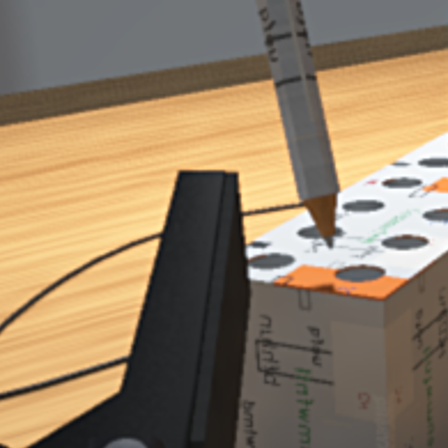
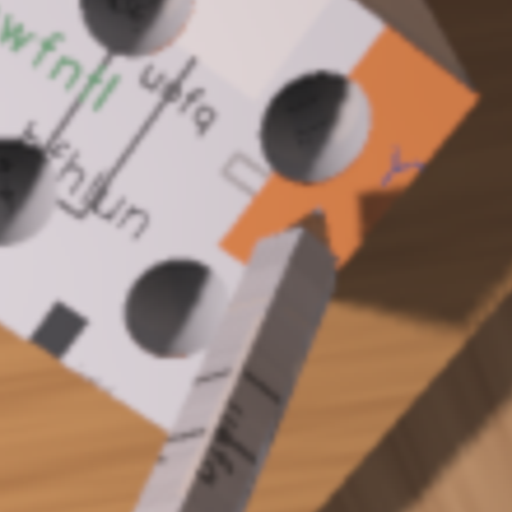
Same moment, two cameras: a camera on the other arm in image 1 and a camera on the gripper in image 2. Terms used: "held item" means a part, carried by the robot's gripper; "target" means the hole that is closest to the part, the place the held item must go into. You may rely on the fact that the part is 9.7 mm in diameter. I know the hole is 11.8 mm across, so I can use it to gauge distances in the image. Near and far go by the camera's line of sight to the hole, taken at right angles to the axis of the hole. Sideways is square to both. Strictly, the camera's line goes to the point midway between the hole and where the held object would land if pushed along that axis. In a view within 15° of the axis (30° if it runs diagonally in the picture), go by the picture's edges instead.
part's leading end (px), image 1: [331, 249]
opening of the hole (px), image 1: [360, 273]
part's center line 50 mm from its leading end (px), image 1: [284, 30]
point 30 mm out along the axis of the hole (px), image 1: [354, 144]
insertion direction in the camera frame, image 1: [0.04, 0.94, 0.35]
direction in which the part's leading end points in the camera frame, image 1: [0.21, 0.98, 0.03]
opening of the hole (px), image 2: [315, 129]
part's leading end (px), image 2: [319, 211]
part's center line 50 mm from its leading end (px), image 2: [201, 486]
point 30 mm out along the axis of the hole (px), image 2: [359, 243]
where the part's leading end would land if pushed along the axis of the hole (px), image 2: [311, 188]
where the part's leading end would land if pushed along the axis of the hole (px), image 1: [332, 276]
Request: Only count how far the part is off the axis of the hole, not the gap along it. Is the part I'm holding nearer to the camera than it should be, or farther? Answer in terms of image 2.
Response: It's farther than it should be.
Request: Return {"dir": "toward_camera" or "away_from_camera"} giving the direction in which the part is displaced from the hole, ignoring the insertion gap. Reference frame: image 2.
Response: {"dir": "away_from_camera"}
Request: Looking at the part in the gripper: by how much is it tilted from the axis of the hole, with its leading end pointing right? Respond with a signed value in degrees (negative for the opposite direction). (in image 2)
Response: 20.9
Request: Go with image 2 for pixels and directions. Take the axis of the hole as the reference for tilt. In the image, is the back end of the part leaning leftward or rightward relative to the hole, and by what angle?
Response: Leftward, 20.9°
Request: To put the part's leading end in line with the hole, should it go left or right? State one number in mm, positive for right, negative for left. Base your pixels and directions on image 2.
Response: 2.5
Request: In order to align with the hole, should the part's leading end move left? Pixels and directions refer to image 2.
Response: no
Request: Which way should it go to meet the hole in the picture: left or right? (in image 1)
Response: Right
